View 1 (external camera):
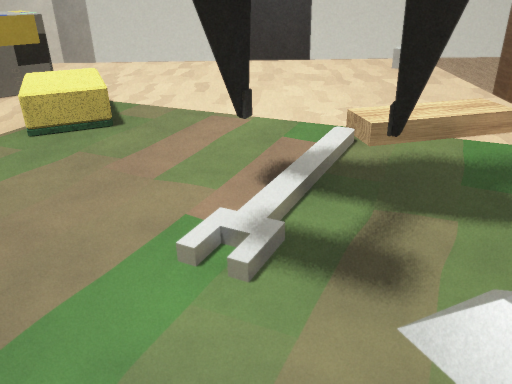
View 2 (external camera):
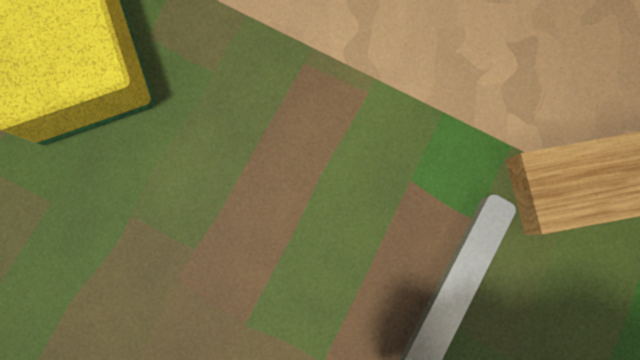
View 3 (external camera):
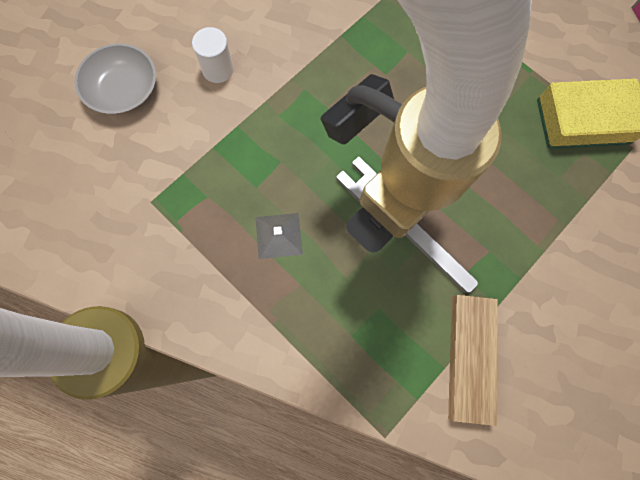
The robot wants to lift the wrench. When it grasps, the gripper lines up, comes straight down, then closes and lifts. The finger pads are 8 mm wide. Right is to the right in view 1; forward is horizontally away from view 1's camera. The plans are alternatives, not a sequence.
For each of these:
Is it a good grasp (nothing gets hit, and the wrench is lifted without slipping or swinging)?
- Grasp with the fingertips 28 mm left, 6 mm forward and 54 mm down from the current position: No
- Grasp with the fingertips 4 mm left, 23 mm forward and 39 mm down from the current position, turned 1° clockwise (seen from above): Yes
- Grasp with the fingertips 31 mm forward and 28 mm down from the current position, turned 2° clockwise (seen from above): No
